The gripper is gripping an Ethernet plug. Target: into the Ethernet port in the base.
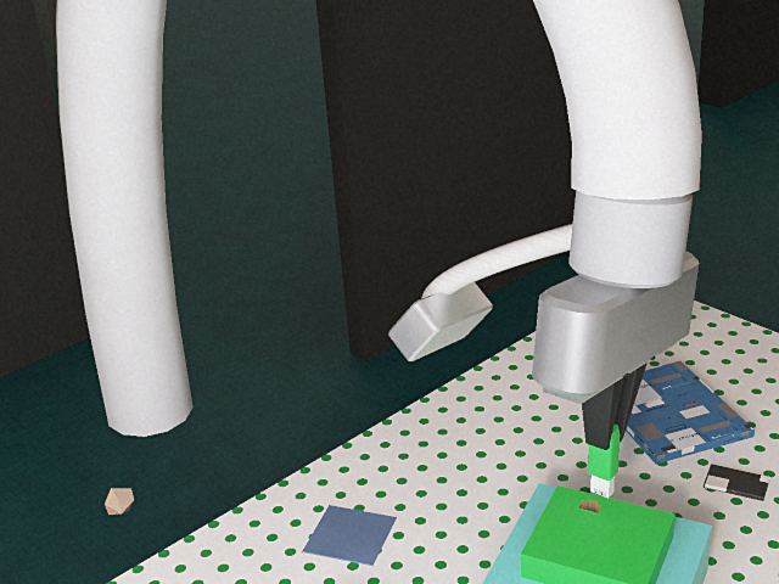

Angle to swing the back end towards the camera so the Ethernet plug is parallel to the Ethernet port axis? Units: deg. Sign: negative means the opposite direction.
0
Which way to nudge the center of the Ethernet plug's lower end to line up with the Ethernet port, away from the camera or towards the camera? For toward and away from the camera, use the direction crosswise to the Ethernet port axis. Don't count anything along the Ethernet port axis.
Towards
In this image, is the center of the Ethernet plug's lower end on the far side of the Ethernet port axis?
Yes
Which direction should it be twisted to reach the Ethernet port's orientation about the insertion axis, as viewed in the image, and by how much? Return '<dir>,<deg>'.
counterclockwise,11
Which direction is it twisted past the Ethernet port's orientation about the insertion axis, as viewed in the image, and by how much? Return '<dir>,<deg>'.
clockwise,11
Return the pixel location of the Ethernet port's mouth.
[589, 506]
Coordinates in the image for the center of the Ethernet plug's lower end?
[602, 492]
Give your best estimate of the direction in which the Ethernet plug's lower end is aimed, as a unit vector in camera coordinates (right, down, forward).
[0.06, 0.87, 0.49]
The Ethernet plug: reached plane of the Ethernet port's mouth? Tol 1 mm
No
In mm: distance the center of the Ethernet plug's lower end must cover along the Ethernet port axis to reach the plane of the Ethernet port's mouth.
8.0 mm
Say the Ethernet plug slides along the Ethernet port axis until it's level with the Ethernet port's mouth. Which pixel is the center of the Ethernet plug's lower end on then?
[601, 502]
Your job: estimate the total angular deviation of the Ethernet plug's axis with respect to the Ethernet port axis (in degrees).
0°
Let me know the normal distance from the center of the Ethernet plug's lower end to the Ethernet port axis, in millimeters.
8.2 mm
